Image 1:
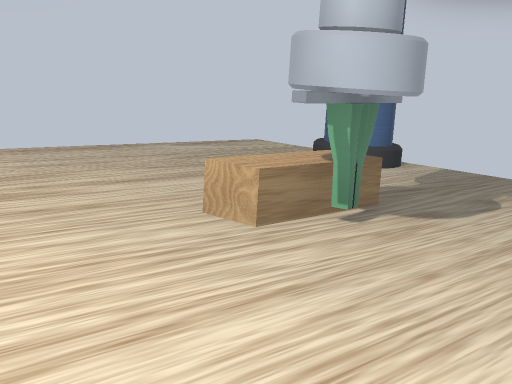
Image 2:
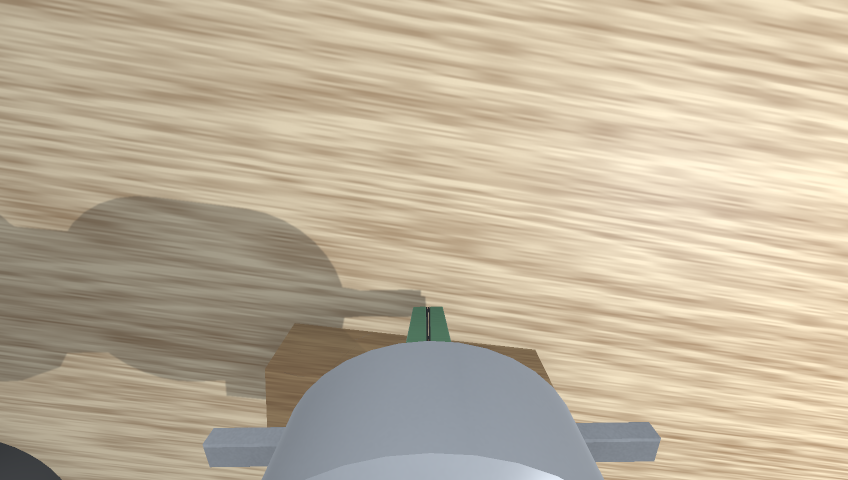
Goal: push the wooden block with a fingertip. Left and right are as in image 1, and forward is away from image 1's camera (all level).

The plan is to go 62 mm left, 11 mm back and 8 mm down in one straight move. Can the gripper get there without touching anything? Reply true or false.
false
